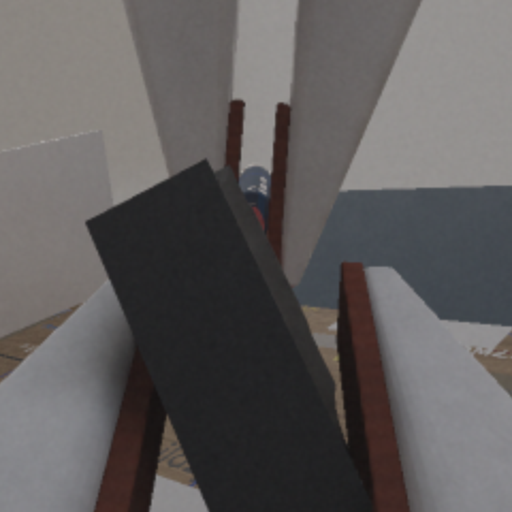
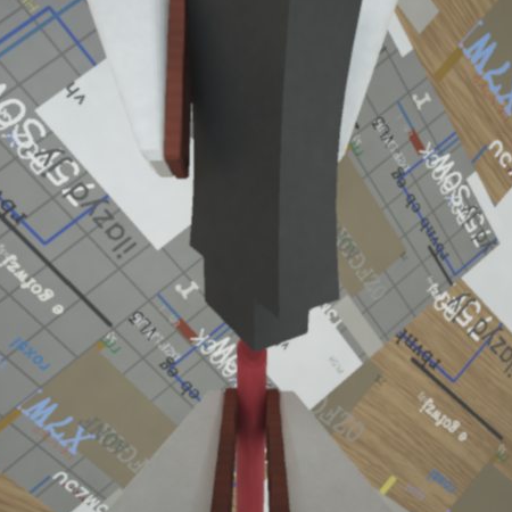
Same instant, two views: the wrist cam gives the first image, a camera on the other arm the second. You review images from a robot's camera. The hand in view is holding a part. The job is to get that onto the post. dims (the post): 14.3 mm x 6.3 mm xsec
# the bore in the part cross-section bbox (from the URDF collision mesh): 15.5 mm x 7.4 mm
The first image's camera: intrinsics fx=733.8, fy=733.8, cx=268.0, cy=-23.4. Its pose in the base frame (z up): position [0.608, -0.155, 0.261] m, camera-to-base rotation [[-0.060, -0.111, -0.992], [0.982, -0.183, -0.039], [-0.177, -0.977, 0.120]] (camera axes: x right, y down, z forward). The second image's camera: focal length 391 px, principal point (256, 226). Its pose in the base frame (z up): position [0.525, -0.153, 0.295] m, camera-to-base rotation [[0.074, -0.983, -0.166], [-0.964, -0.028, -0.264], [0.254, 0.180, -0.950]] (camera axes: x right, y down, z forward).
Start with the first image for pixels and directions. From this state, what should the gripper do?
Swing the part's rear end 7.3° farther from the camera, pivoting on its leading end. Turn it 28.9° clockwise, as seen from its rear end. Shift the part 8.6 mm farther from the camera. Then guide it straight on.

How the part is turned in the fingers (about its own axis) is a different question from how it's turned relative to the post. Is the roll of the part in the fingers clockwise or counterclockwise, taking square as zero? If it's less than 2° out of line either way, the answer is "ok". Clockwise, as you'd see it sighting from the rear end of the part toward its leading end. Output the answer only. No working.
counterclockwise
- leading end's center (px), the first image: (246, 280)
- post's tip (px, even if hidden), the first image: (244, 319)
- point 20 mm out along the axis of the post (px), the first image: (239, 370)
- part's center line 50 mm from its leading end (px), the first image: (233, 368)
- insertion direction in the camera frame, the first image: [0.00, 0.13, 0.99]
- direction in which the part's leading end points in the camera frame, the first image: [-0.01, 0.26, 0.97]
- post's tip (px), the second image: (252, 345)
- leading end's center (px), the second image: (252, 316)
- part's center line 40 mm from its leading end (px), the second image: (256, 78)
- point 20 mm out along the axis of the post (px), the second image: (253, 251)
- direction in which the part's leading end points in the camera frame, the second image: [-0.02, 0.95, 0.32]
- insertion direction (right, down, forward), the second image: [-0.01, 0.98, 0.19]
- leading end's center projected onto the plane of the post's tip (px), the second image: (252, 368)
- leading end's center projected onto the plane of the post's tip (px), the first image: (248, 262)
